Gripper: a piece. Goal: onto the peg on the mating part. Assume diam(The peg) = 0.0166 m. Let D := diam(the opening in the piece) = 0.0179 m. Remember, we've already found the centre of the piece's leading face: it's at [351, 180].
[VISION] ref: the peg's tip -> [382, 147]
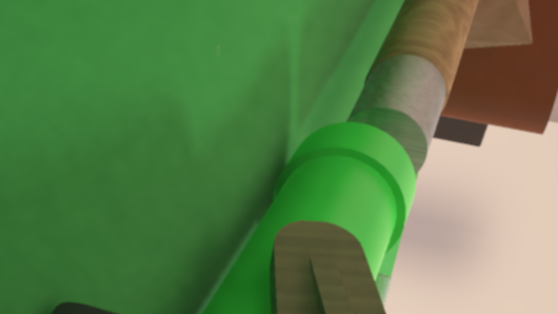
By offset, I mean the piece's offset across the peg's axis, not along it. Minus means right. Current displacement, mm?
3 mm

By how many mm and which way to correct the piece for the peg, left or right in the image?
3 mm right

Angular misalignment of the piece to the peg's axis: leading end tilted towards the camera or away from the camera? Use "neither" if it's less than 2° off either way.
Away

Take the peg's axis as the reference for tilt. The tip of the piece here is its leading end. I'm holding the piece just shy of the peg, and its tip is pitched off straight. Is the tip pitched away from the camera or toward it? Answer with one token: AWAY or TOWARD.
AWAY

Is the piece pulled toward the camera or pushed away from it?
pushed

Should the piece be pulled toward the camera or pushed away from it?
pulled
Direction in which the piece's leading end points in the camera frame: [0.39, -0.47, 0.79]
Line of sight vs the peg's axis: 29°
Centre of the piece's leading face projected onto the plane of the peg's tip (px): [366, 144]
